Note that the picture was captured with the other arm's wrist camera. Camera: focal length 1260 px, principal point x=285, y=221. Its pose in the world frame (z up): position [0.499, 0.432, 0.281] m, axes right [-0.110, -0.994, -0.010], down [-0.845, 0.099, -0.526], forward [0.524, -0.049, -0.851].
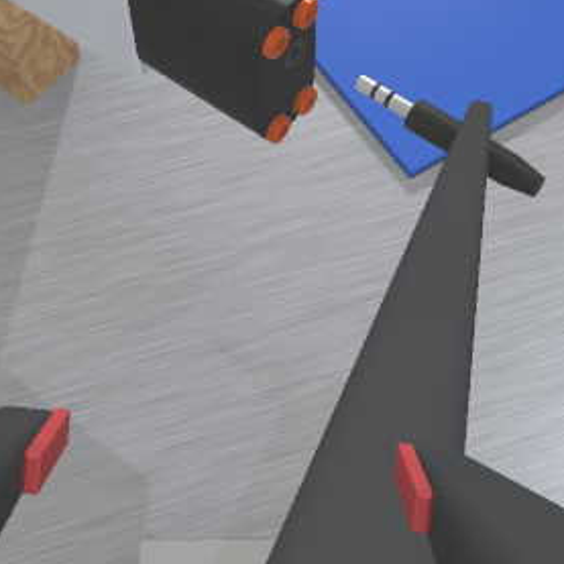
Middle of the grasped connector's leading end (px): x=358, y=80
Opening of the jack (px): x=294, y=54
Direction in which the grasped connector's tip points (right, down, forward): [-0.79, -0.51, 0.33]
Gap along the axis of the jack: 15.0 mm
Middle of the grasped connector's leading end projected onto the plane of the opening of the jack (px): x=301, y=47
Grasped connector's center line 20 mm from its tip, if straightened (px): x=437, y=127
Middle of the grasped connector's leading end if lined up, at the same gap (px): x=351, y=87
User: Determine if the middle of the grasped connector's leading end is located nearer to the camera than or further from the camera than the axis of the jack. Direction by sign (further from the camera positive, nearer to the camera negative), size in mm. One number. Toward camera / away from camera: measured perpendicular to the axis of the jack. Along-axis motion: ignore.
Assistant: +1.3
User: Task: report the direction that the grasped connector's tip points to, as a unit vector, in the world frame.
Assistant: [0.69, 0.72, 0.00]
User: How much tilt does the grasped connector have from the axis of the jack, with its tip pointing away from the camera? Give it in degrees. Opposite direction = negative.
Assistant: 0
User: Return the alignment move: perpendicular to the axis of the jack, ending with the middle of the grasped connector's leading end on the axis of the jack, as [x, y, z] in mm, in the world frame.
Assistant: [-1.7, 1.6, 0.0]
